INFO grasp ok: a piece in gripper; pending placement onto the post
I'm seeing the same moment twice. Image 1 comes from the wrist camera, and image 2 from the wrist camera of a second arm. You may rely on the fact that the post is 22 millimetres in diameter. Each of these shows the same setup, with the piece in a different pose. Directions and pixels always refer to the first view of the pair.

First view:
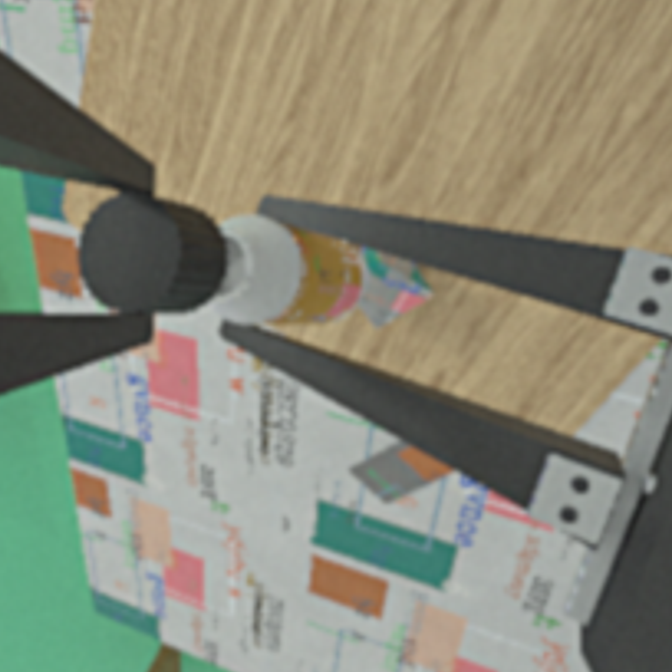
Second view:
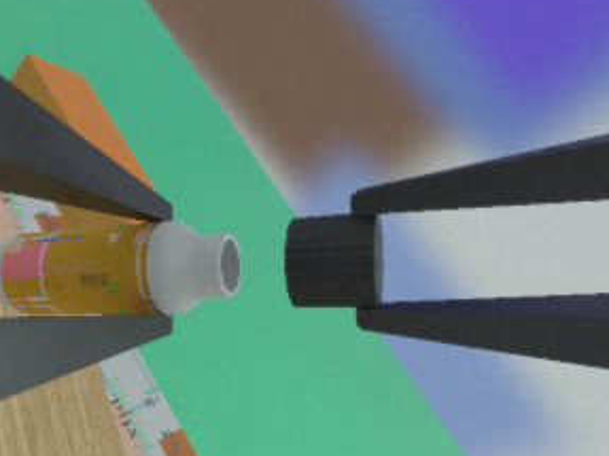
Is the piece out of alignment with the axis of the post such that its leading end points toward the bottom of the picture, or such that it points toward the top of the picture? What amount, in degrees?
0 degrees
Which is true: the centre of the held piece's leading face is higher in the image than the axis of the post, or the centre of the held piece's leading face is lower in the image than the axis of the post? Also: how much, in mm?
0.0 mm
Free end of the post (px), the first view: (217, 265)
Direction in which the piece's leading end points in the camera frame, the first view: [0.48, 0.02, 0.88]

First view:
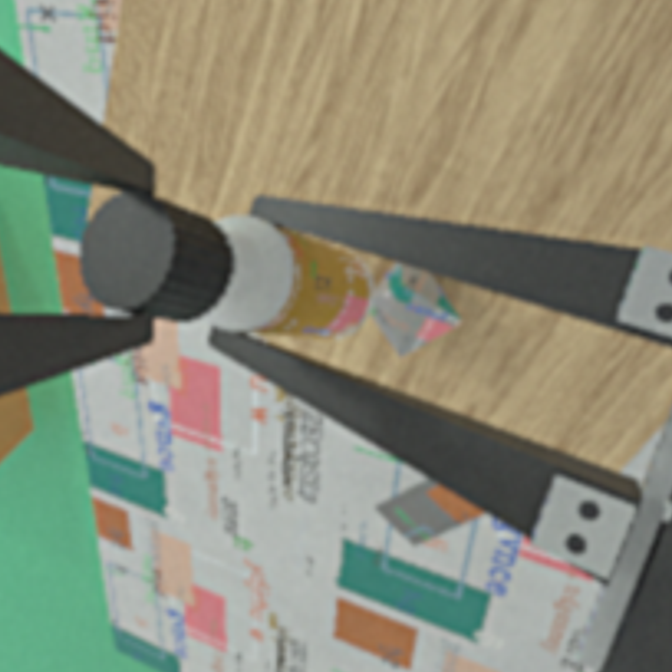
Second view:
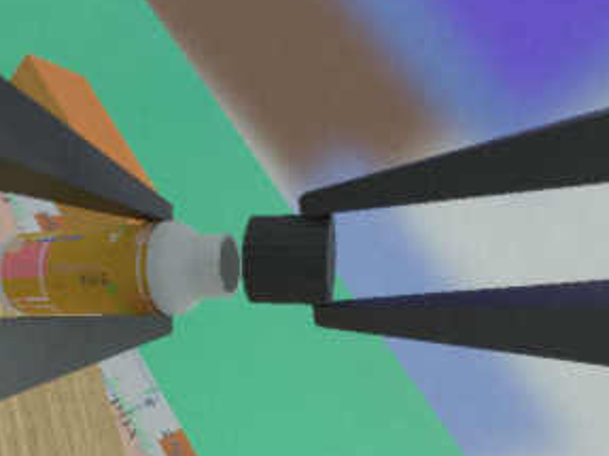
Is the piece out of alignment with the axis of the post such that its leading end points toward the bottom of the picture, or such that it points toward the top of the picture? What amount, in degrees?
3 degrees down
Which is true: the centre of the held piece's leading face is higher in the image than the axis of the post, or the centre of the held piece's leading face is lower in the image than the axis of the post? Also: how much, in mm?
1.7 mm lower
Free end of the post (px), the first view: (200, 264)
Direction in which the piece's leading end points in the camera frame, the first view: [0.58, 0.14, 0.80]
